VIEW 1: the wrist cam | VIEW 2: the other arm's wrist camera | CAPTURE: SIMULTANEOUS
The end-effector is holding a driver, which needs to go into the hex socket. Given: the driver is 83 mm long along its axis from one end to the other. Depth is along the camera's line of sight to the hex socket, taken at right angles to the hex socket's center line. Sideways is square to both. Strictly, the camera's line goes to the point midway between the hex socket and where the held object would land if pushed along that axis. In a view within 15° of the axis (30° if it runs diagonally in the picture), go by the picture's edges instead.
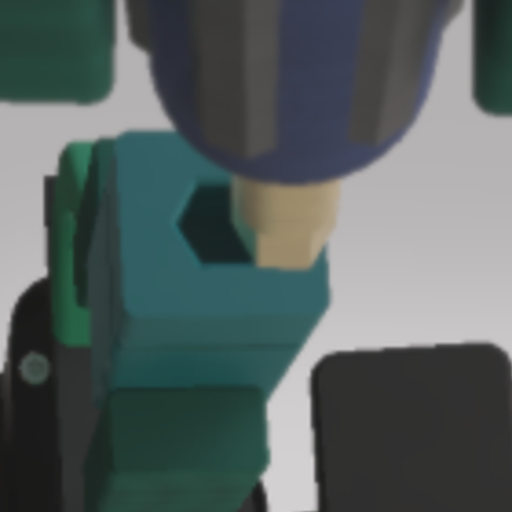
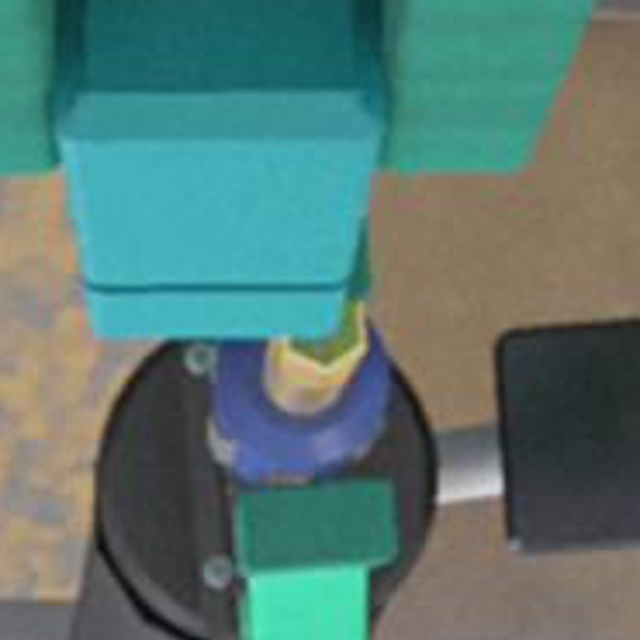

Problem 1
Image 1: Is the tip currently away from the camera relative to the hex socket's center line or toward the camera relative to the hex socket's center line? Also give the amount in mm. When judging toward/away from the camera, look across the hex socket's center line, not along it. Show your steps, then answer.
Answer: Image 1: tip at (284, 226), hex socket at (223, 222)
Image 2: tip at (323, 327), hex socket at (213, 208)
Let g be the gap along the axis, d the offset away from image 1's camera, and s the offset to the right in image 1
s ≈ 5.0 mm
In image 1 it looks 1.6 mm out along the axis: 0.33 g + 0.94 d - 0.03 s = 1.6
In image 2 it looks 9.8 mm across the axis (right is positive): -0.88 d + 0.47 s = 9.8
Solving: g = 29.4 mm, d = -8.5 mm
So: 8.5 mm toward
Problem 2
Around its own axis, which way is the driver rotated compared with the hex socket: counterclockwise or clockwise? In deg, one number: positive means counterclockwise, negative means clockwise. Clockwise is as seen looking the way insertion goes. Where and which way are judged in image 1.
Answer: -5
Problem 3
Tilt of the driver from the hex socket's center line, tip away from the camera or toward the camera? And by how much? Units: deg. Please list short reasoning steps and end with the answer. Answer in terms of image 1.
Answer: Tip at (284, 226)
30 mm back along its center line: (290, 95)
If it were straight, that would be at (352, 93)
The difference has a component of 26.7 px toward the camera
At about 13.65 px/mm, that's 26.7 / 13.65 = 2.0 mm
Its tail end leans asin(2.0 / 30) = 4° that way, so its tip points away from the camera
So: 4° away
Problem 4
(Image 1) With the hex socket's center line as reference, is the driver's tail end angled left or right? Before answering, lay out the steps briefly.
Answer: Tip at (284, 226)
30 mm back along its center line: (290, 95)
If it were straight, that would be at (352, 93)
The difference has a component of 55.6 px left
At about 14.7 px/mm, that's 55.6 / 14.7 = 3.8 mm
Its tail end leans asin(3.8 / 30) = 7° that way, so its tip points right
So: left
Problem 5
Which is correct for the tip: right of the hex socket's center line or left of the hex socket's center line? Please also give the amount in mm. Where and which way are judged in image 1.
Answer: 5.0 mm right
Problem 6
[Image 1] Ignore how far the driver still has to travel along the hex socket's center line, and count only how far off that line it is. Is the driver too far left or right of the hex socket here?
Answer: right
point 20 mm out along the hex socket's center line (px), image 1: (253, 150)
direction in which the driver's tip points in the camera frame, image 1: [-0.03, 0.17, 0.98]
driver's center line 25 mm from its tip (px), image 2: (308, 362)
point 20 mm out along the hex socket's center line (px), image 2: (212, 288)
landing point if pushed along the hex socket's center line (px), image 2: (346, 215)
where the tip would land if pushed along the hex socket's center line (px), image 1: (236, 321)
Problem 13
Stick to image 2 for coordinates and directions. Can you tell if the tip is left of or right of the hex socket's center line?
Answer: right
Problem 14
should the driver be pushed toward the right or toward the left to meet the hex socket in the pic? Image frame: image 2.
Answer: toward the left
